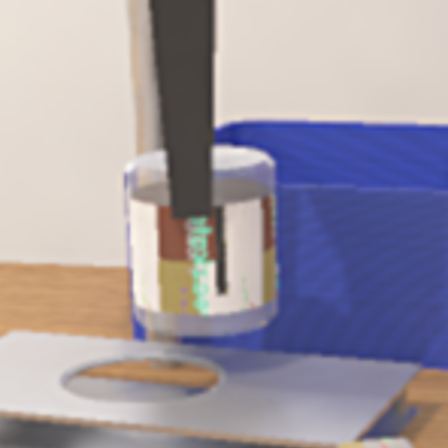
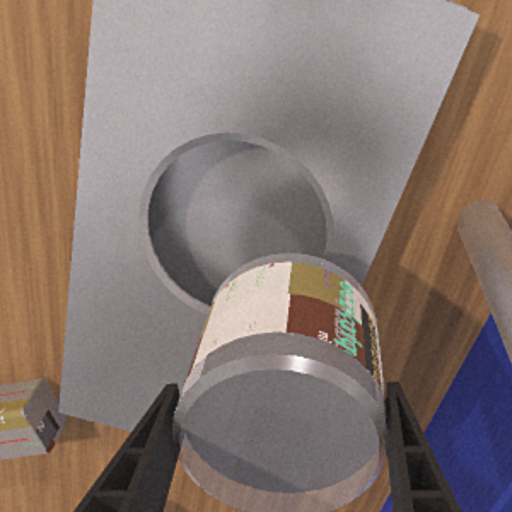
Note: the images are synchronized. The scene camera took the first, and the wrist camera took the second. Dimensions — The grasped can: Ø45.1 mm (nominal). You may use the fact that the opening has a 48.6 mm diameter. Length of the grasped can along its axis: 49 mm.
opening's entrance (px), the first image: [142, 377]
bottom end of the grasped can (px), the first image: [206, 318]
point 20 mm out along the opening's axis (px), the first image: [139, 314]
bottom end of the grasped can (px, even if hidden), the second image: [292, 328]
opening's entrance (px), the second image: [236, 237]
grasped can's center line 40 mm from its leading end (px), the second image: [282, 423]
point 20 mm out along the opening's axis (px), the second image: [226, 270]
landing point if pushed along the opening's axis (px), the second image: [295, 303]
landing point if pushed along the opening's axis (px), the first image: [208, 361]

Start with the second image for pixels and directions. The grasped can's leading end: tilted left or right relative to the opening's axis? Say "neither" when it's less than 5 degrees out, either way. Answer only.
neither

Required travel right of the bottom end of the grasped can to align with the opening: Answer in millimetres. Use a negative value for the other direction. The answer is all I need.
-19

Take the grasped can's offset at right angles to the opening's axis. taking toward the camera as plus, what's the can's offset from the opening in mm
-16 mm

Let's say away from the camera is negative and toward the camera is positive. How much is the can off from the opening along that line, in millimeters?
-16 mm
